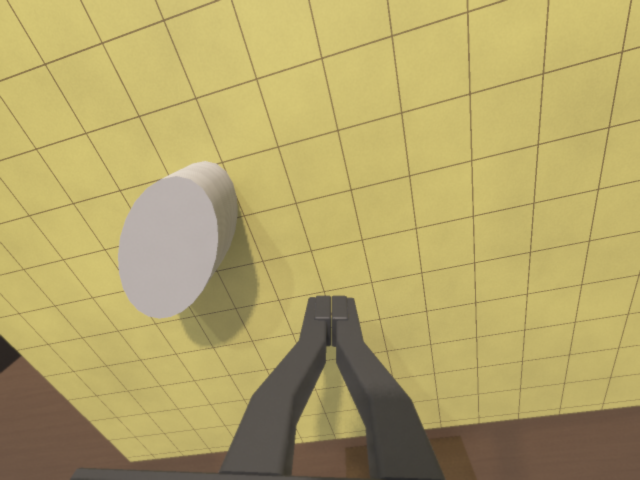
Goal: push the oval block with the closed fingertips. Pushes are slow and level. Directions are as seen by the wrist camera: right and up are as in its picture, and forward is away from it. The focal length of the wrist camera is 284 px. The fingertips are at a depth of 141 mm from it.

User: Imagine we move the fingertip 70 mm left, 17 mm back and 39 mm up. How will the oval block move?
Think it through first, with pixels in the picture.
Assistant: The push goes from (331, 309) to (171, 229).
In the picture, it goes mostly left.
The center of mass is at (181, 242). Projected to the push's height, it's at (177, 245).
The push's line passes above the center of mass.
Pushing left, above the center of mass, turns it counterclockwise.
Answer: It slides, and turns counterclockwise by about 35° (seen from above).
